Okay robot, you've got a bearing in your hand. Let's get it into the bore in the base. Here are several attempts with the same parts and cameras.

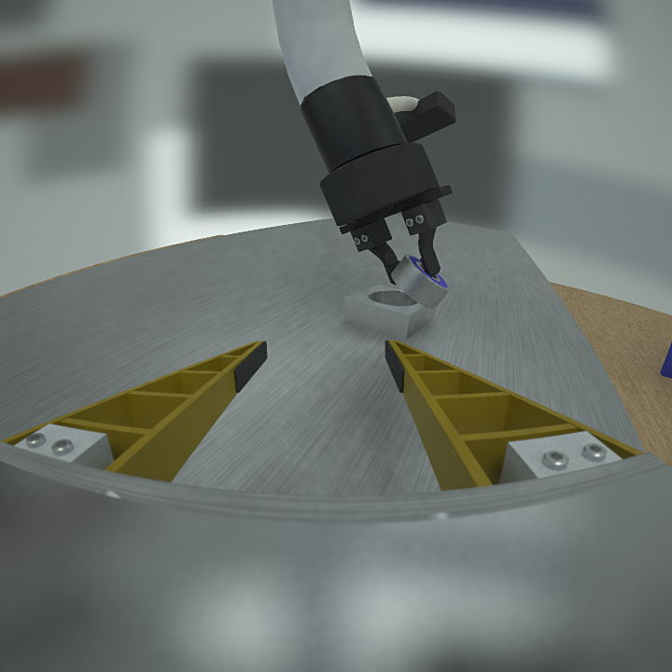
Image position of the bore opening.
(393, 297)
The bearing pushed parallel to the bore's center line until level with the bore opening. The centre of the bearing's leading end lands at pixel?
(410, 312)

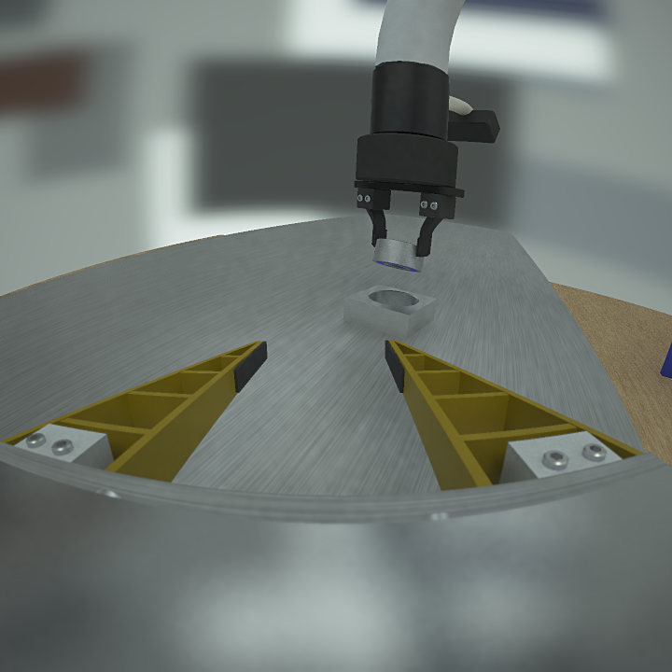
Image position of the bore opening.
(393, 297)
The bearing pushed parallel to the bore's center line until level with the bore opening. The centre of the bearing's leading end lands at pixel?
(393, 297)
